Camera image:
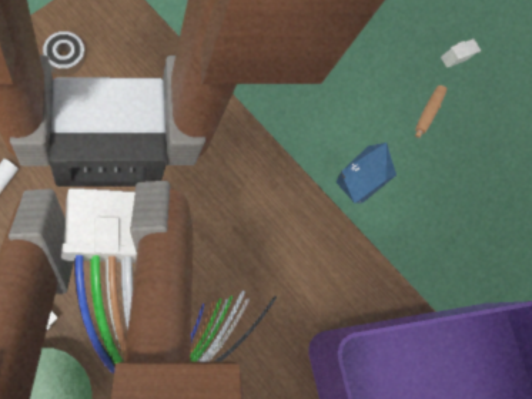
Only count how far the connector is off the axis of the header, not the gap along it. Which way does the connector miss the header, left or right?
left
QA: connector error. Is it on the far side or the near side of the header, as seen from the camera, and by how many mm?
Far side, 4 mm
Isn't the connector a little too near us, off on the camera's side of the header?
No
